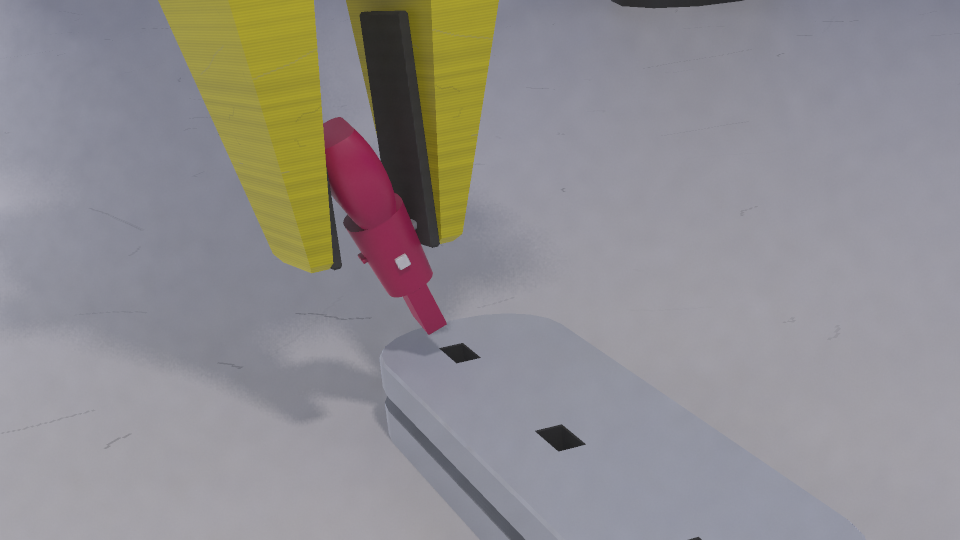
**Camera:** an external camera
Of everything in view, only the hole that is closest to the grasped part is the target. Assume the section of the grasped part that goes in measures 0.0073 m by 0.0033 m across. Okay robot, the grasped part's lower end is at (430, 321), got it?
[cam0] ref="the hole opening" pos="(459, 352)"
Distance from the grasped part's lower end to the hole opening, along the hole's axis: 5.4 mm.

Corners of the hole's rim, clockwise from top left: (440, 348), (462, 343), (479, 357), (457, 362)
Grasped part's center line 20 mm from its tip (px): (374, 216)
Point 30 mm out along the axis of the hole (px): (439, 164)
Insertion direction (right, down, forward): [0.10, 0.95, 0.30]
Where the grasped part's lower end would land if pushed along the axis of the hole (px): (434, 354)
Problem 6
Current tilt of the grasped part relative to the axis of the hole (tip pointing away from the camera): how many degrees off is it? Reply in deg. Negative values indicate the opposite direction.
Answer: +12
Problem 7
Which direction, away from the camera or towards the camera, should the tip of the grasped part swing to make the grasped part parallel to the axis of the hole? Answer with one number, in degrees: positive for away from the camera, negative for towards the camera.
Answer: -12
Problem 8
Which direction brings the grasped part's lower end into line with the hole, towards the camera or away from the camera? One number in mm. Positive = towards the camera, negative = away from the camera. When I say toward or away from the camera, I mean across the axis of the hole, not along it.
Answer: +1
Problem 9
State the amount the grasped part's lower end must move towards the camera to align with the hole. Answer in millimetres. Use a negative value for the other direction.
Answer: +1
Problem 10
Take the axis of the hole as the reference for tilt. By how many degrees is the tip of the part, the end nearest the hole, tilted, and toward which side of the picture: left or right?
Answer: 19° to the right
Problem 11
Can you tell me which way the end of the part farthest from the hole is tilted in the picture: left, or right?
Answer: Left
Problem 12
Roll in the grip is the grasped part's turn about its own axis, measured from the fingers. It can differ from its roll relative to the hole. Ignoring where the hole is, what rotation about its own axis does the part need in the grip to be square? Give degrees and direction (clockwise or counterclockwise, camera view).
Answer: 8° counterclockwise
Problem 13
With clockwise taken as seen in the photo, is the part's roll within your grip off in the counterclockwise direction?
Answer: No
